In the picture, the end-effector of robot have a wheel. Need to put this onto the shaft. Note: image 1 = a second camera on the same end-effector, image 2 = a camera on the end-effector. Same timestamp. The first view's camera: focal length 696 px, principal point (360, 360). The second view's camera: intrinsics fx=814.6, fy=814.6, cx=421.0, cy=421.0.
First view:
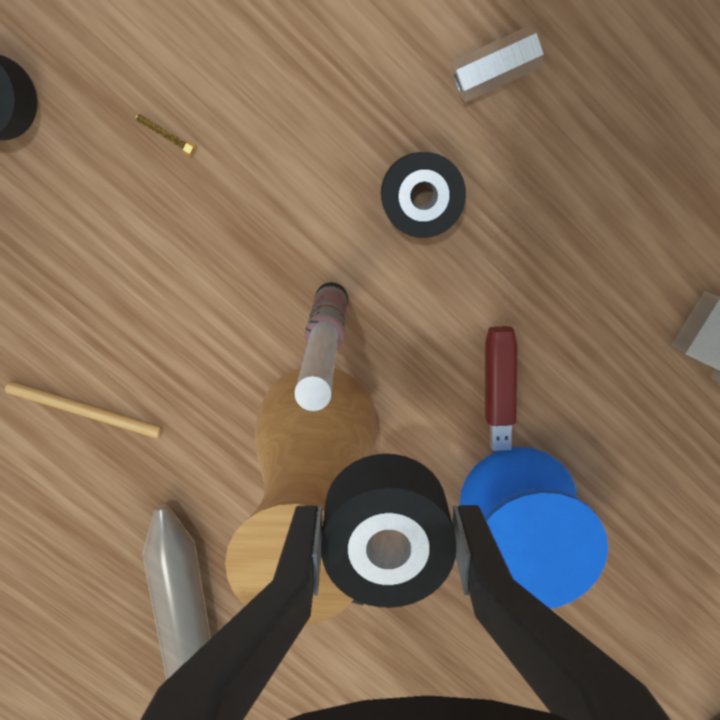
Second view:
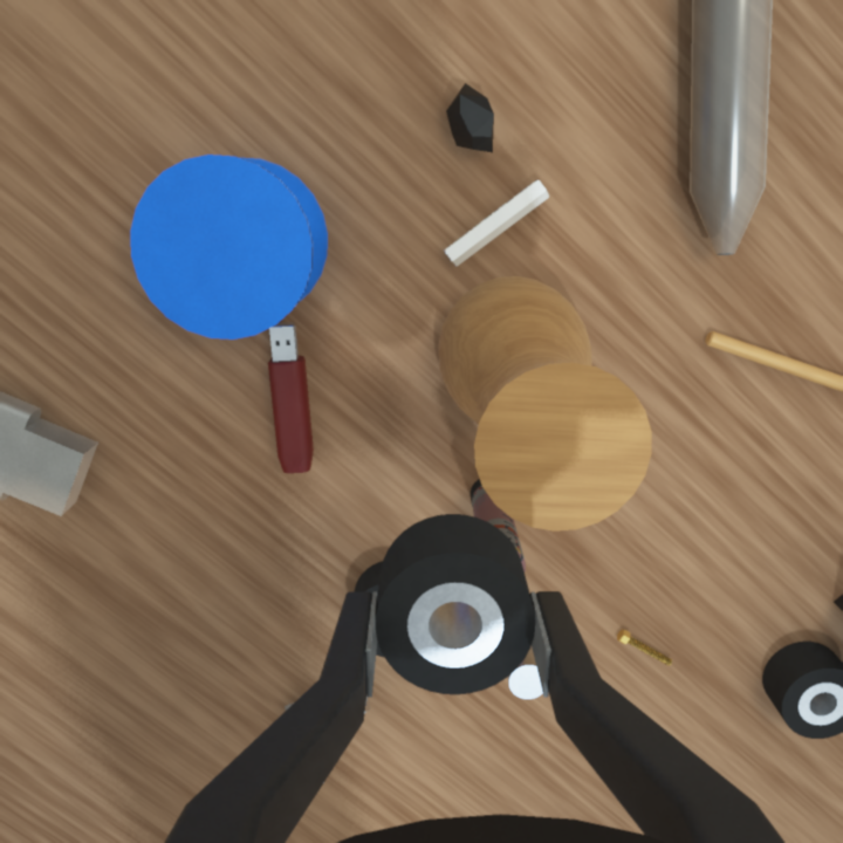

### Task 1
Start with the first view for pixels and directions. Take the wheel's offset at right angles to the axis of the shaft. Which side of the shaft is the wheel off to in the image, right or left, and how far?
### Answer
Right, 19.1 mm
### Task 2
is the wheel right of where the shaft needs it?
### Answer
yes
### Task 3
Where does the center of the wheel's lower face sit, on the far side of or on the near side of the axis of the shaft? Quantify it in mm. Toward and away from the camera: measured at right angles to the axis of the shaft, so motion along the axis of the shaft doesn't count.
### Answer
28.2 mm to the far side
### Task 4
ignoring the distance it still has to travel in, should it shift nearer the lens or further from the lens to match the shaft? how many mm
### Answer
nearer the lens, 28.2 mm
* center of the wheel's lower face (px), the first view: (385, 508)
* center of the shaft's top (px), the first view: (312, 393)
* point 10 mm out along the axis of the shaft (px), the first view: (310, 408)
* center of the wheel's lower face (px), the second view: (451, 578)
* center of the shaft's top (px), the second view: (528, 682)
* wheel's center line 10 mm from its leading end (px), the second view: (453, 601)
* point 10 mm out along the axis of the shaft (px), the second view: (534, 709)
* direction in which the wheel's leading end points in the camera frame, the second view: [0.00, -0.29, 0.96]
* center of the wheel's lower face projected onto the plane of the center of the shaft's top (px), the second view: (451, 568)
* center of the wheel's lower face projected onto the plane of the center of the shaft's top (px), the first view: (385, 499)
